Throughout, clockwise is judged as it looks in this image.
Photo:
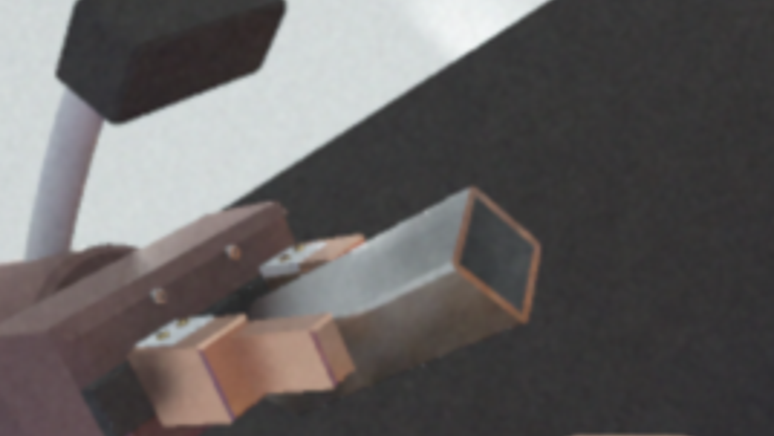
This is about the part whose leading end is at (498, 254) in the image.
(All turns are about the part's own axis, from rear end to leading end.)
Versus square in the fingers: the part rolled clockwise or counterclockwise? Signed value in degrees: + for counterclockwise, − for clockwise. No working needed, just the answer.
28
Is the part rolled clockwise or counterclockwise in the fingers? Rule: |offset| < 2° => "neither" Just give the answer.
counterclockwise
